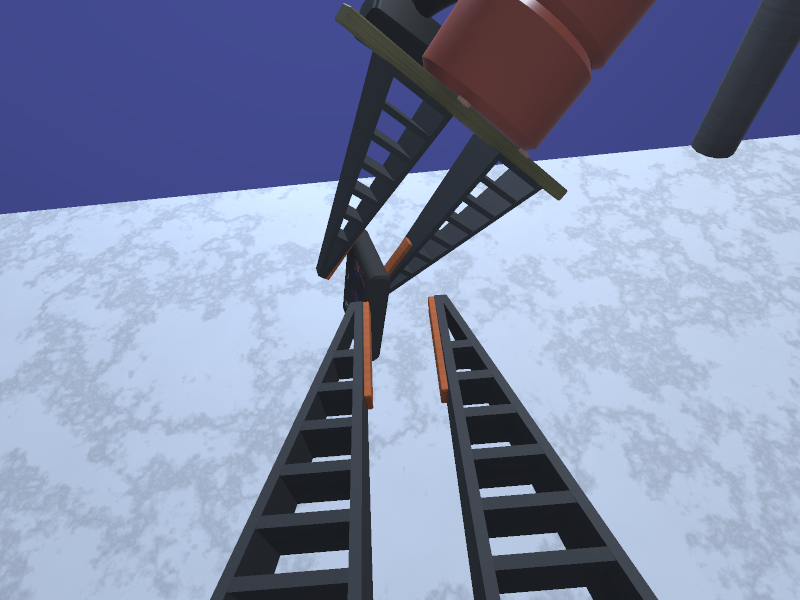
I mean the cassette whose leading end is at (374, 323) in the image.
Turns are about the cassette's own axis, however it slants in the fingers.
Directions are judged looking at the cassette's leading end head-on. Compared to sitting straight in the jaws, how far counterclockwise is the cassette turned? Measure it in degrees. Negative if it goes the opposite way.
+30
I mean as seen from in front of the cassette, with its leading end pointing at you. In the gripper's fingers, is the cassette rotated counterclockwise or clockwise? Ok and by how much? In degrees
30° counterclockwise
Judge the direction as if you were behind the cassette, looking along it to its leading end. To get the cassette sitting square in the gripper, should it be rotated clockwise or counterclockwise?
counterclockwise
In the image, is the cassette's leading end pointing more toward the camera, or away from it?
toward
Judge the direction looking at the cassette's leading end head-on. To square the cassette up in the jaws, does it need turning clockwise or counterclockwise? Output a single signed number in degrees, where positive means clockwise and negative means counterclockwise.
+30
